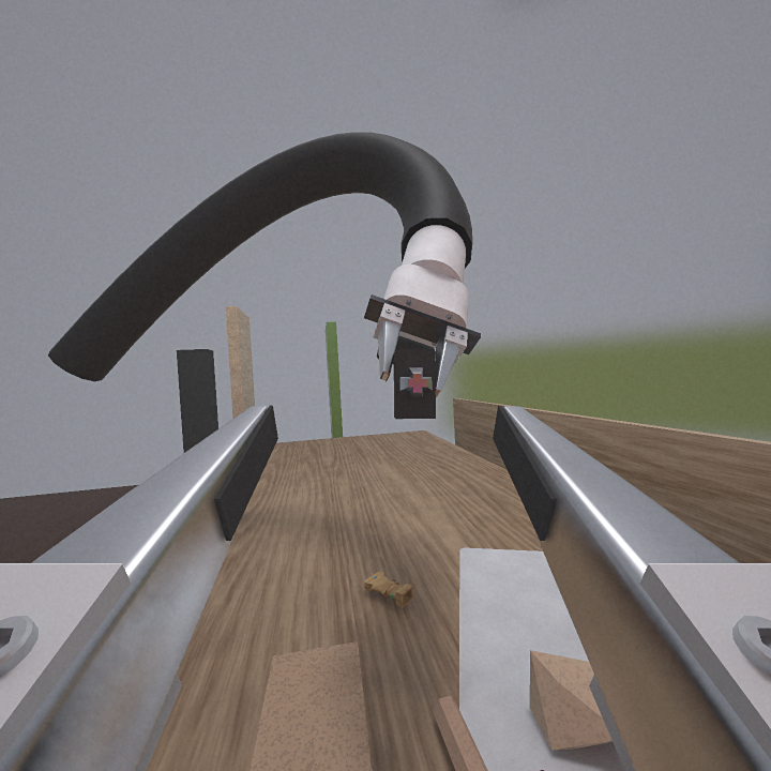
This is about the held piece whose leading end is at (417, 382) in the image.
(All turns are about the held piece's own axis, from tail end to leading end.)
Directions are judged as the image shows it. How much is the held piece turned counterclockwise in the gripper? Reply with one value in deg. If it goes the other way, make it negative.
19
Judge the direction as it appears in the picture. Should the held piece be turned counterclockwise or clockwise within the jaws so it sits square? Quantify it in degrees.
Clockwise, 19 degrees
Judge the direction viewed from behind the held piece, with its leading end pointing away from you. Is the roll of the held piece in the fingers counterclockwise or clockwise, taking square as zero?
Clockwise
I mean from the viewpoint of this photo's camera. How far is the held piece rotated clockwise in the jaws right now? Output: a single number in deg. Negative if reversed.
-19
